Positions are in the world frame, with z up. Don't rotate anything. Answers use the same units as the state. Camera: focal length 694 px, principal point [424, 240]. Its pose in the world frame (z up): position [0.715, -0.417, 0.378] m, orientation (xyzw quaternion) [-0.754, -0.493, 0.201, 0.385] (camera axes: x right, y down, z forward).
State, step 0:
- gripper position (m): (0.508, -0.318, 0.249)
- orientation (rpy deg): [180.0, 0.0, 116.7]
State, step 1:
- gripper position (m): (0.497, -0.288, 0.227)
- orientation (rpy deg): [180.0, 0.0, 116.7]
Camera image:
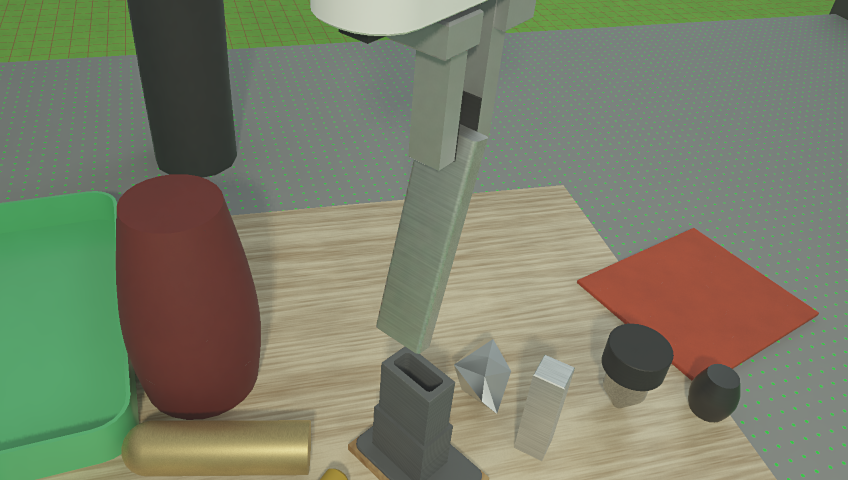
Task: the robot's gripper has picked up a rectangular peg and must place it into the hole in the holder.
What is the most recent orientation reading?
[180.0, 0.0, 116.7]

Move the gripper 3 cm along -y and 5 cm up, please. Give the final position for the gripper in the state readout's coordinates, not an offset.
(0.497, -0.318, 0.277)

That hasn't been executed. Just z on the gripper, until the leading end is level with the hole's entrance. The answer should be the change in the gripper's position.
(0.000, 0.000, -0.045)
